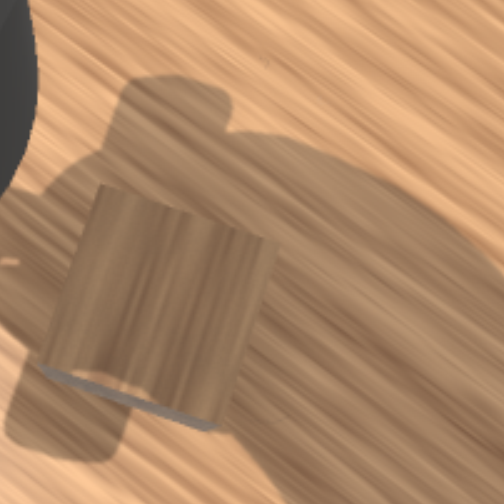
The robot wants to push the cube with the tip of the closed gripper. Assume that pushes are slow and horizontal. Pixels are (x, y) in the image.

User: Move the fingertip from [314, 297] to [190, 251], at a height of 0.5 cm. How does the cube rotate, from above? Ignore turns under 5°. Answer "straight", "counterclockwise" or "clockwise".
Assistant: counterclockwise
